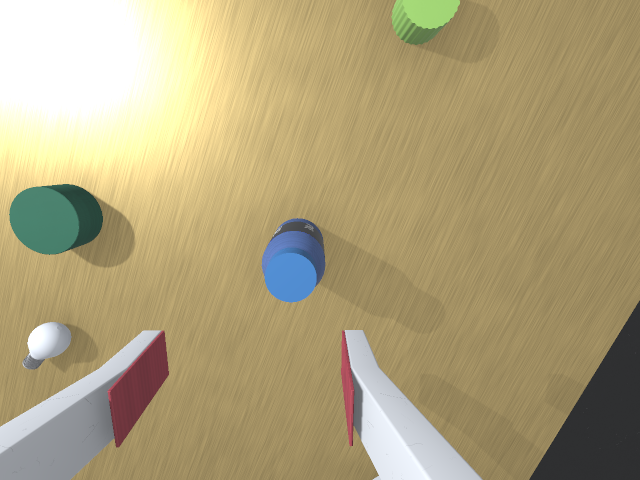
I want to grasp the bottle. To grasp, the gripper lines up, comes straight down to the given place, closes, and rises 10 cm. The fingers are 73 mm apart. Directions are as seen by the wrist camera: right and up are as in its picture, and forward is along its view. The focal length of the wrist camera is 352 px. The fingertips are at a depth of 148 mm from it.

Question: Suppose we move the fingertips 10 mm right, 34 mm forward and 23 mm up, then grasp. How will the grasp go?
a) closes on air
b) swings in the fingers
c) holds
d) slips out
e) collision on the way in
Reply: a
